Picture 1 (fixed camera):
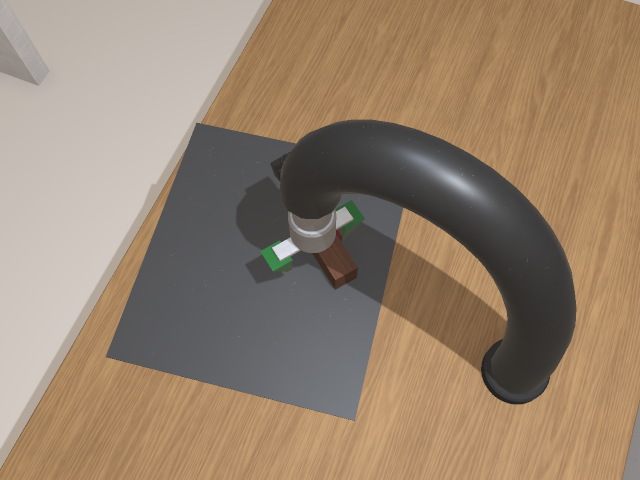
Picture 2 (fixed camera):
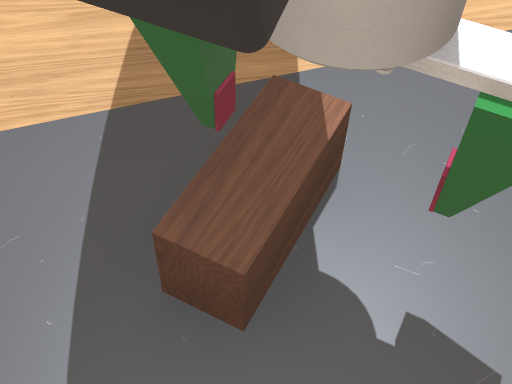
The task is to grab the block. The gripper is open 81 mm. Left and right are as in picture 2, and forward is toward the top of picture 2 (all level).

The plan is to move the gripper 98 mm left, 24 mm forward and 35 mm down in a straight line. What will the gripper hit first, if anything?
The block
